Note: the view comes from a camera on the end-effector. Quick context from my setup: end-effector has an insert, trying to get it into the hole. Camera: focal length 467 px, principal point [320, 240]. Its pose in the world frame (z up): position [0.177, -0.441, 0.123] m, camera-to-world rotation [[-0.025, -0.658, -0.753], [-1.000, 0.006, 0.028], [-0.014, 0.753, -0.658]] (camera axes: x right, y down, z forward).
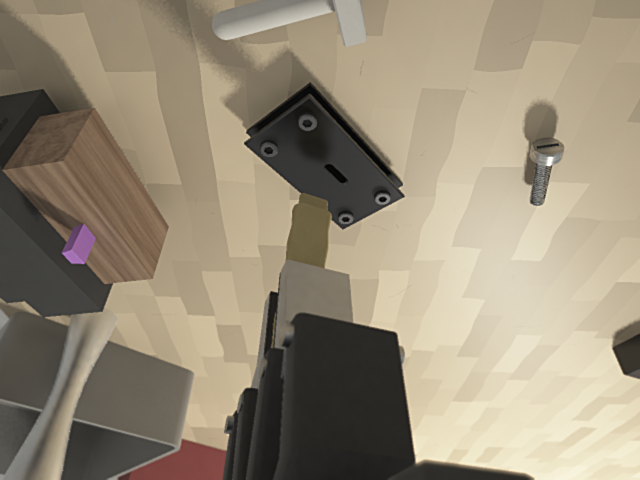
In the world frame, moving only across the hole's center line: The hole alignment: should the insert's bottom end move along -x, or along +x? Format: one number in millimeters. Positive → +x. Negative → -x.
0.8
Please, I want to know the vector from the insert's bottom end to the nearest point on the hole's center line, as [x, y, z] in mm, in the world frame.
[0.8, -6.9, 0.0]
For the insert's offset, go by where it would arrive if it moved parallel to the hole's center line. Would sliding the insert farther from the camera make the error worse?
Yes
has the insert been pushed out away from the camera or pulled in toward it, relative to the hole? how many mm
pushed out away from the camera, 1.0 mm
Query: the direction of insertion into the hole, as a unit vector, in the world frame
[0.00, 0.00, -1.00]
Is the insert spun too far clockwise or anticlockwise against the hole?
anticlockwise
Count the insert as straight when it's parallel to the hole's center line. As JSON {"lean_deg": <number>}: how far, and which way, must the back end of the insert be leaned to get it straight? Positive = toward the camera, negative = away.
{"lean_deg": 3.9}
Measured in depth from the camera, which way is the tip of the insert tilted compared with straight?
Toward the camera
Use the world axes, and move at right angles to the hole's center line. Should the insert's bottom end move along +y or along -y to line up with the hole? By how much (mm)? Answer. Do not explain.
6.9 mm -y
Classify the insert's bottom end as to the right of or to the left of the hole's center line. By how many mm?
6.9 mm left
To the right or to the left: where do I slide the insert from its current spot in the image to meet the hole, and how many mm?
To the right, 6.9 mm
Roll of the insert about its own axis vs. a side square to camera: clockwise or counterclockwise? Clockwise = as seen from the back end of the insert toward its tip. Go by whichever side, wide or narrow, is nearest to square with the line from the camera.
Clockwise
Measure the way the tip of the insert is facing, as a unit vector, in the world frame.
[0.07, -0.08, -0.99]
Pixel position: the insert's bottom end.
[313, 198]
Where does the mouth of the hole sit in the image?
[336, 175]
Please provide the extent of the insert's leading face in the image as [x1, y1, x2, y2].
[299, 192, 328, 204]
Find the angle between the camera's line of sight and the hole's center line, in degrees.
40.9
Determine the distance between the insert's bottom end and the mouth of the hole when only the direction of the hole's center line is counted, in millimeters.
10.0
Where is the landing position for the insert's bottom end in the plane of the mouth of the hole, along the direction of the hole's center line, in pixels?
[314, 177]
